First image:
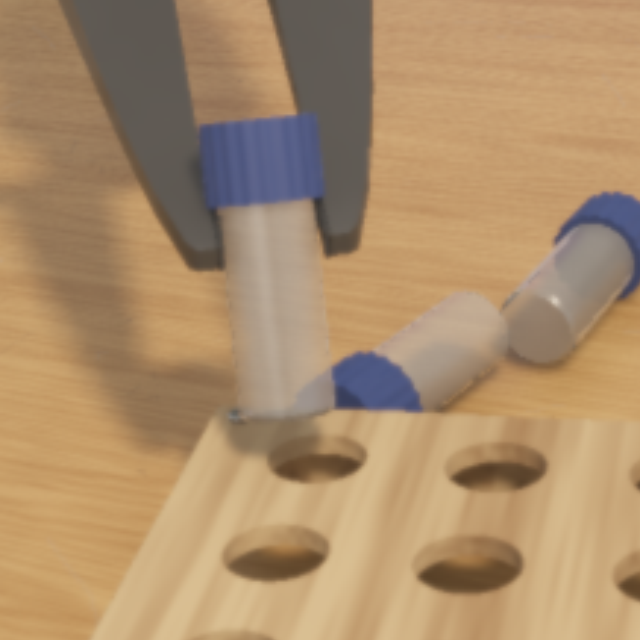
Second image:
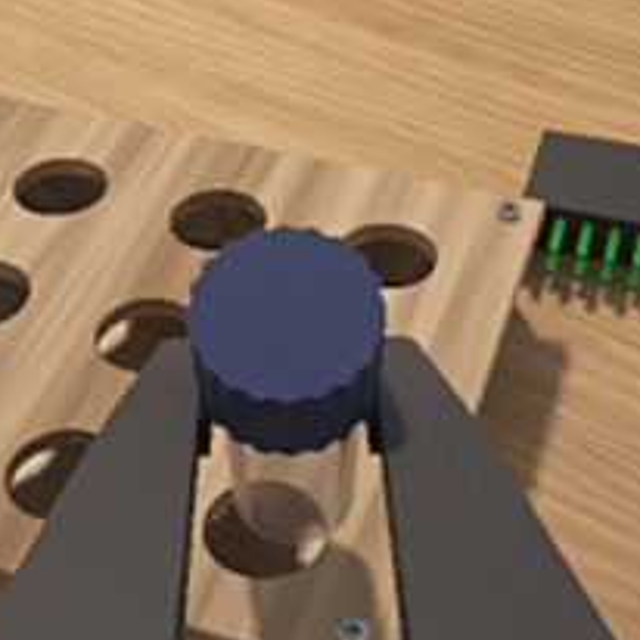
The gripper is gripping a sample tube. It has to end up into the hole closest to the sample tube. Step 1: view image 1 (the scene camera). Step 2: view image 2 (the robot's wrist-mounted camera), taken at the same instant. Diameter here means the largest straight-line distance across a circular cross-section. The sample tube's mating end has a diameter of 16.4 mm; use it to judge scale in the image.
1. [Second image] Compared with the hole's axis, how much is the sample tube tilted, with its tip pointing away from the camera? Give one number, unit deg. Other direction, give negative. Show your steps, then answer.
Tip at (294, 489)
50 mm back along its center line: (286, 312)
If it were straight, that would be at (291, 193)
The difference has a component of 99.1 px toward the camera
At about 6.14 px/mm, that's 99.1 / 6.14 = 16.1 mm
Its top leans asin(16.1 / 50) = 19° that way, so its tip points away from the camera
=> 19

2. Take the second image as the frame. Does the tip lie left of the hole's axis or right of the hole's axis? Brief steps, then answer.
Tip at (294, 489), hole at (263, 528)
Gap along the axis ≈ 8.6 mm
Pushed straight in, it lands at (295, 529)
Its miss has a component of 31.2 px right
Scale that way ≈ 7.23 px/mm
Offset = 31.2 / 7.23 = 4.3 mm
=> right

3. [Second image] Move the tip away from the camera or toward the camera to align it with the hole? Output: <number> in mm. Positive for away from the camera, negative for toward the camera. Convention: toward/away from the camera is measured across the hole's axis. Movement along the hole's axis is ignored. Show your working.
The second image: tip at (294, 489), hole at (263, 528)
The first image: tip at (287, 415), hole at (317, 458)
Let g be the gap along the axis, d the offset away from the second image's camera, and s the offset to the right in the second image
s ≈ 4.3 mm
In the second image it looks 5.0 mm out along the axis: 0.62 g + 0.79 d - 0.01 s = 5.0
In the first image it looks 7.6 mm out along the axis: 0.88 g - 0.47 d - 0.04 s = 7.6
Solving: g = 8.6 mm, d = -0.4 mm
=> 0.4

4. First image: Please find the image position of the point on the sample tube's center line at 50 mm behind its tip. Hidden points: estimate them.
(257, 121)

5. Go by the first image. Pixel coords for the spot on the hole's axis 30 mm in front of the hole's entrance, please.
(302, 296)

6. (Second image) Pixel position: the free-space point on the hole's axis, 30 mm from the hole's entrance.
(258, 375)

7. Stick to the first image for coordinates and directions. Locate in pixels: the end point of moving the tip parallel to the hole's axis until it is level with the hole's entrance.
(292, 460)

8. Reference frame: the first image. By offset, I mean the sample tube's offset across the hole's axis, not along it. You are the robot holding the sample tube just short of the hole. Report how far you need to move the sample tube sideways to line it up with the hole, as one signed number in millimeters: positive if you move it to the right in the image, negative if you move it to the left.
+4.3 mm
